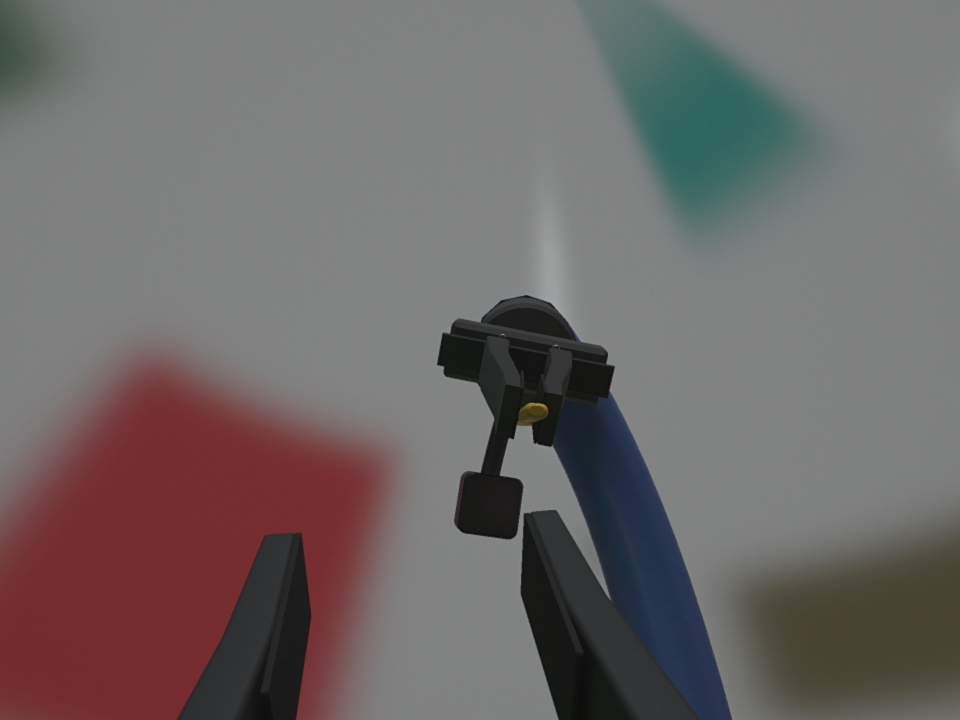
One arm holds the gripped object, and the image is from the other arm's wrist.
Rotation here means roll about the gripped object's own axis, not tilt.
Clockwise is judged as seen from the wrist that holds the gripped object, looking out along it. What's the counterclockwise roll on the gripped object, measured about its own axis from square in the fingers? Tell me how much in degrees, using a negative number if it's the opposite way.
-6.5
